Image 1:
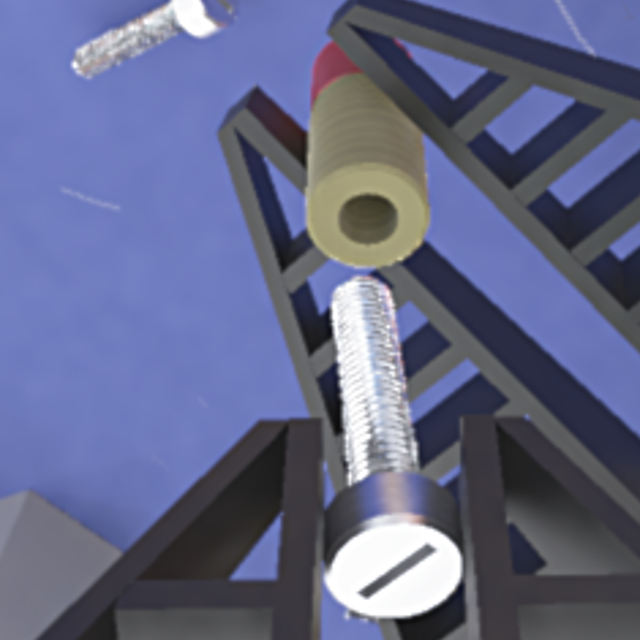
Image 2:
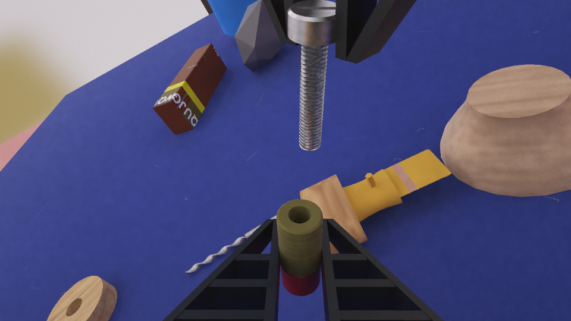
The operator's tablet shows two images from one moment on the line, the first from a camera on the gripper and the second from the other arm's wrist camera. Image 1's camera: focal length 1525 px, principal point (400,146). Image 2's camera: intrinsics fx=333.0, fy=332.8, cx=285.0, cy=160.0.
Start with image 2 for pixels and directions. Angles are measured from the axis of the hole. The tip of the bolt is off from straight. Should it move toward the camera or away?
toward

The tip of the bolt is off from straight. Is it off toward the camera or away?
away

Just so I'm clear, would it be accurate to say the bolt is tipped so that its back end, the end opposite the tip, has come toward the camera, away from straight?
Yes

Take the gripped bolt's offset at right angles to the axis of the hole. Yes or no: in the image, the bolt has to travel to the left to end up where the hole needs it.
Yes

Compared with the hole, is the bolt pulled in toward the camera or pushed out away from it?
Pushed out

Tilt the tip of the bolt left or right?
Right

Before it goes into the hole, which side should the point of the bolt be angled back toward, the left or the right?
It should be angled back toward the right.
